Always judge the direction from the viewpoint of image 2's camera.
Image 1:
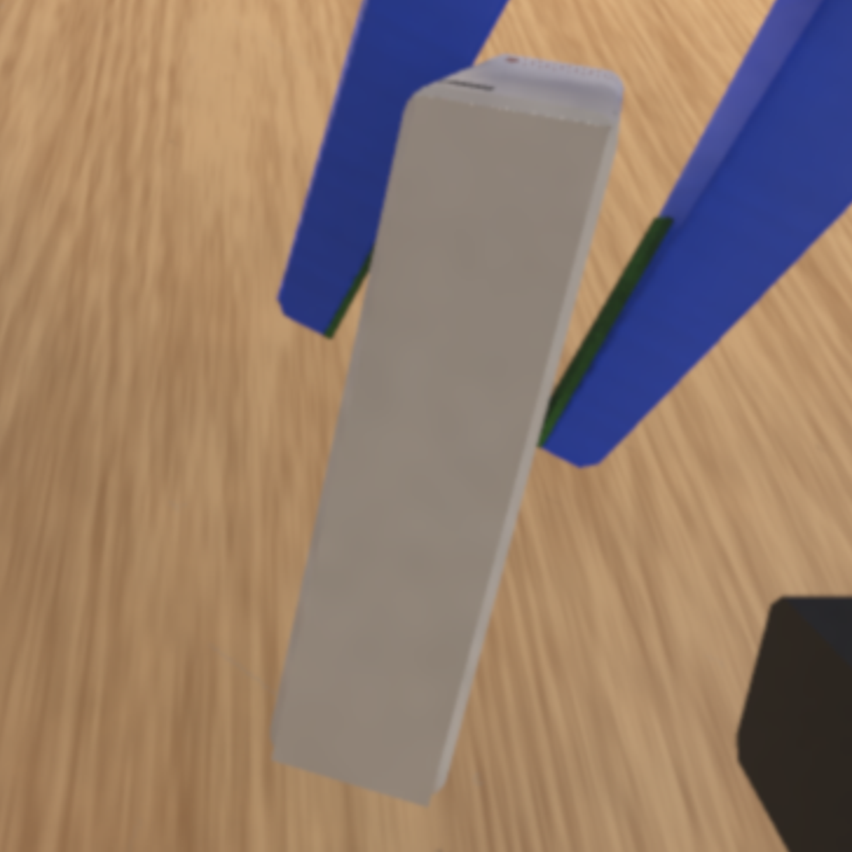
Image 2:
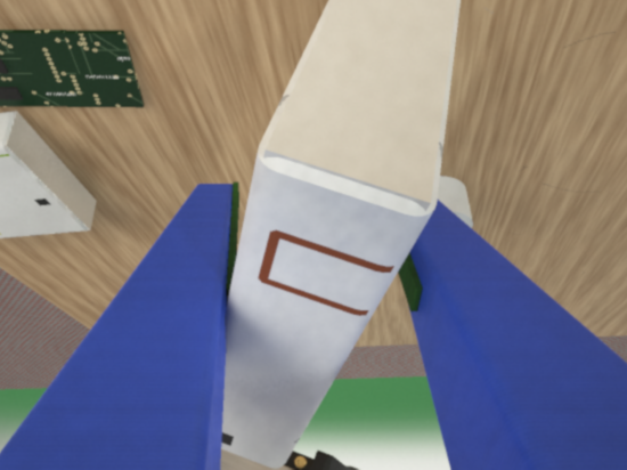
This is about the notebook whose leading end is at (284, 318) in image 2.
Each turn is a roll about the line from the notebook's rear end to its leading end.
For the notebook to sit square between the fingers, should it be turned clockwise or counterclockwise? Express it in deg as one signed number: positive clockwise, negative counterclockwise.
-18
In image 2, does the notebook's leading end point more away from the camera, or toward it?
away
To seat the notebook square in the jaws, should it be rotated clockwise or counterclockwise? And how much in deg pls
counterclockwise, 18°
